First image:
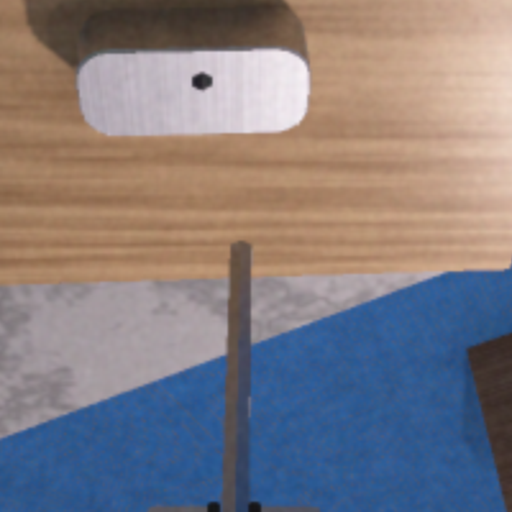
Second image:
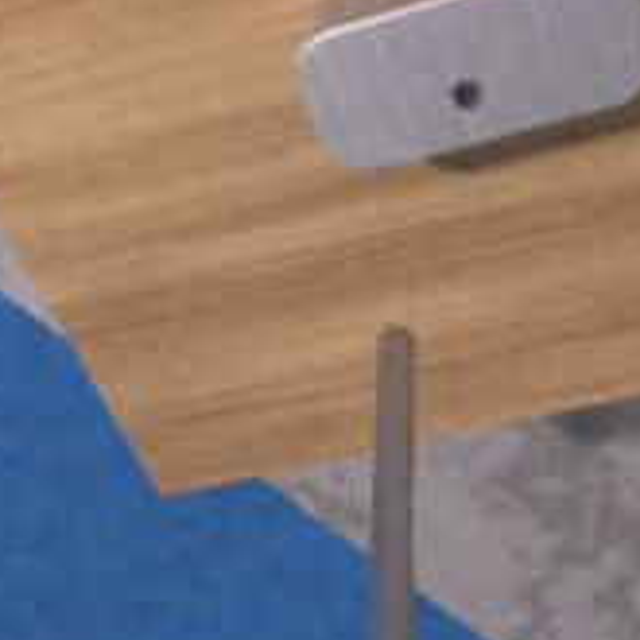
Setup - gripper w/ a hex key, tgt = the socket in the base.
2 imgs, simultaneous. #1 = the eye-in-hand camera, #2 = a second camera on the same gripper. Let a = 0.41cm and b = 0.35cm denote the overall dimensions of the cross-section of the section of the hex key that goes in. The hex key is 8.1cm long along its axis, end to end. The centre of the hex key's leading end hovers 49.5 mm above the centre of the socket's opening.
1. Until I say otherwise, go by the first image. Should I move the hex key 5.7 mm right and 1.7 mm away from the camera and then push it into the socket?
Not yet. That move goes the wrong way. Tilt the hex key's back end 3.0° right and 4.6° away from the camera, pivoting on its tip. Move the hex key 5.7 mm left and 1.7 mm away from the camera. Then guide it straight in.
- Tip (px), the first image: (240, 248)
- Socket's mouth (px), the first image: (202, 81)
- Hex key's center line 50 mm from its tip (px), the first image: (235, 496)
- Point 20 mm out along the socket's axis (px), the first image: (203, 145)
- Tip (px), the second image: (396, 336)
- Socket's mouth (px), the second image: (468, 95)
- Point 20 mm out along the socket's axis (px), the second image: (458, 172)
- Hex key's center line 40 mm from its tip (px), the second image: (390, 620)
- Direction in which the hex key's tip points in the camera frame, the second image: [0.00, -0.71, 0.70]
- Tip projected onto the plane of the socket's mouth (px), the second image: (431, 118)
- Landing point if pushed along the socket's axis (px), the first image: (230, 73)
